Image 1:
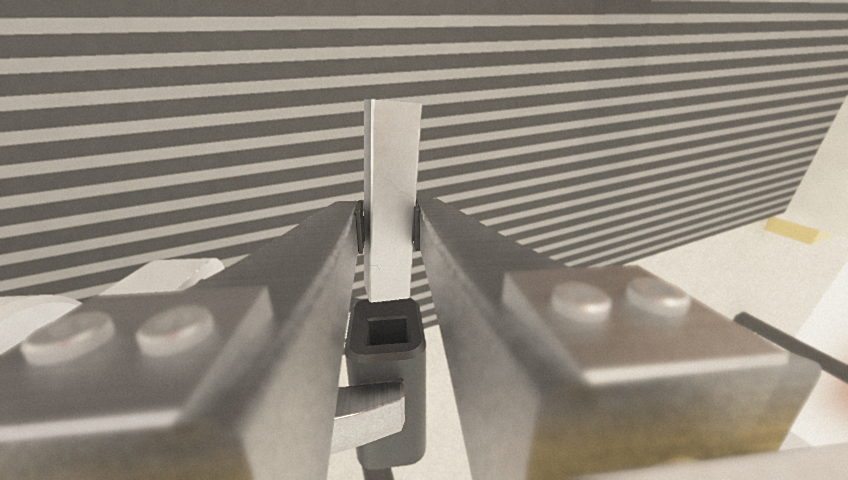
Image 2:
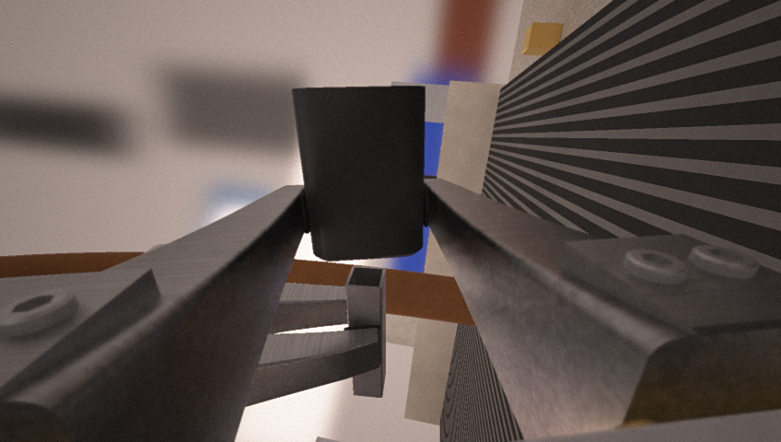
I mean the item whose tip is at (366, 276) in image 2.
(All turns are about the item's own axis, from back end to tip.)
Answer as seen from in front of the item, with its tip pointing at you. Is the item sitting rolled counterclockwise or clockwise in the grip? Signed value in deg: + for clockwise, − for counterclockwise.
11
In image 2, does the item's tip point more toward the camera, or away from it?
toward
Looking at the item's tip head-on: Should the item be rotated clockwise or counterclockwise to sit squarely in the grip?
counterclockwise
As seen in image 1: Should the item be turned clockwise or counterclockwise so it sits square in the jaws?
clockwise
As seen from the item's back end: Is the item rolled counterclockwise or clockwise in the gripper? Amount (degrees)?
counterclockwise, 11 degrees
